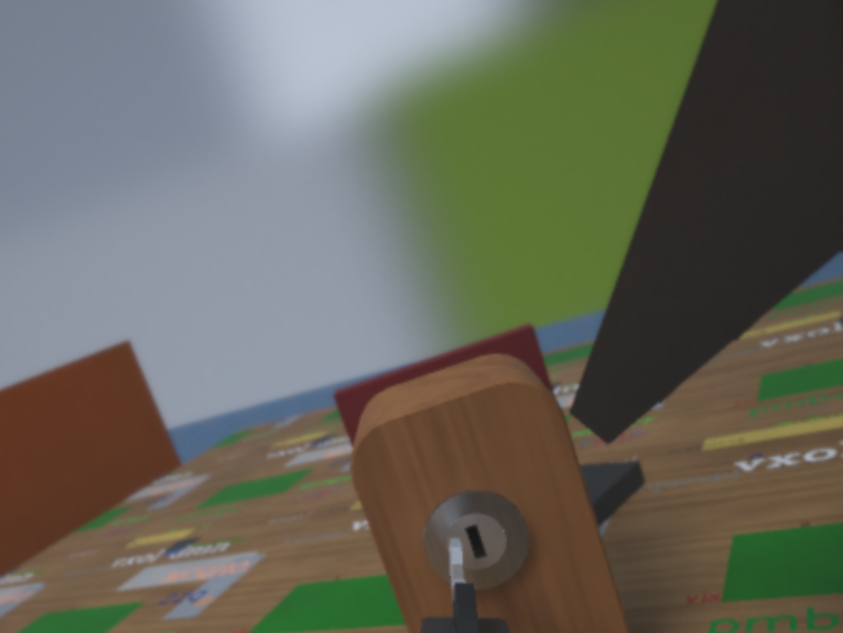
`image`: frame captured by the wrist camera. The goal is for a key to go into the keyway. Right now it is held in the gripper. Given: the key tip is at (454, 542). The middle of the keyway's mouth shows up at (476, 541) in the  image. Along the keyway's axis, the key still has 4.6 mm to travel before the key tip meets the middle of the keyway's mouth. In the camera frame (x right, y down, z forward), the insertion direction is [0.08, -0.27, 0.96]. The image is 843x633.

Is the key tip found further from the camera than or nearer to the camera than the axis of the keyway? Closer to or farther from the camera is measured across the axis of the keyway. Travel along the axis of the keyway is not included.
Nearer

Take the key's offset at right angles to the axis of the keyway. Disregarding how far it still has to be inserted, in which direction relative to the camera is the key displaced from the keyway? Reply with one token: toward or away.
toward

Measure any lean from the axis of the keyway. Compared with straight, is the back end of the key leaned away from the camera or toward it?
Away from the camera

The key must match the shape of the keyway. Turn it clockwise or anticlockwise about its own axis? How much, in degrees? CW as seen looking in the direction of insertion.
19° anticlockwise

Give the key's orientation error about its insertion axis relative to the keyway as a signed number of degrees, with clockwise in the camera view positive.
19°
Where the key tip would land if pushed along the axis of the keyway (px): (453, 535)
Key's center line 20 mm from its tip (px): (458, 585)
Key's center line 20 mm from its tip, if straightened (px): (459, 580)
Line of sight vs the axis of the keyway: 22°
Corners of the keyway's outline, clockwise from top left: (464, 527), (476, 524), (487, 555), (475, 559)

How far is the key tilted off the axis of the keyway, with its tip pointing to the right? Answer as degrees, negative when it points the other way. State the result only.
+1
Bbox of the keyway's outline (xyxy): [464, 524, 487, 559]
